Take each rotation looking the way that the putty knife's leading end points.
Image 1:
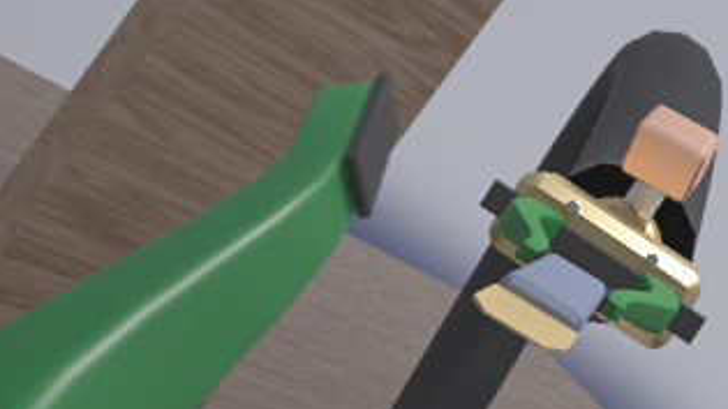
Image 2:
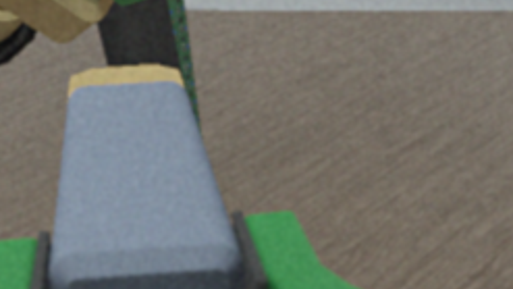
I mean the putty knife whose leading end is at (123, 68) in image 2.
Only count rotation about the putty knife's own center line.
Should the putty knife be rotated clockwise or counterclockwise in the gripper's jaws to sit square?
Counterclockwise
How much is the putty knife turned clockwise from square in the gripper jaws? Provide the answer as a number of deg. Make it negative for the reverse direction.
2
